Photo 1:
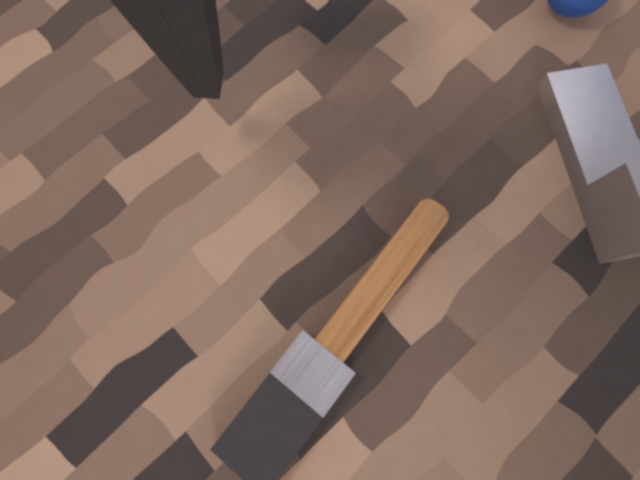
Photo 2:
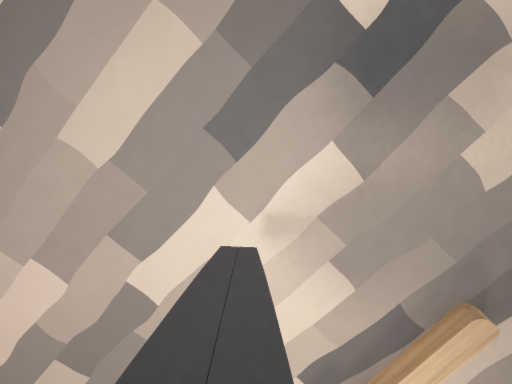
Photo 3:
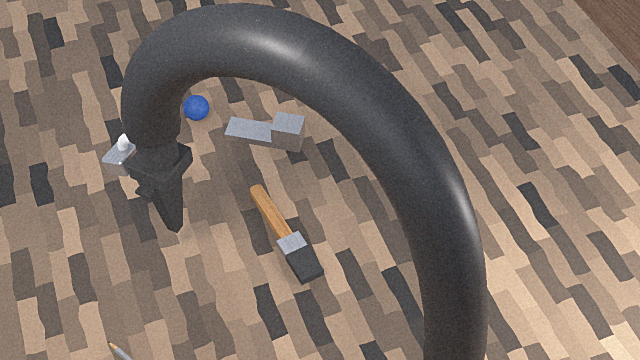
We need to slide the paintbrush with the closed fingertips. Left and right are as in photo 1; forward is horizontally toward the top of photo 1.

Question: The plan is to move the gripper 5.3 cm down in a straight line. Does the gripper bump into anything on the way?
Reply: Yes.
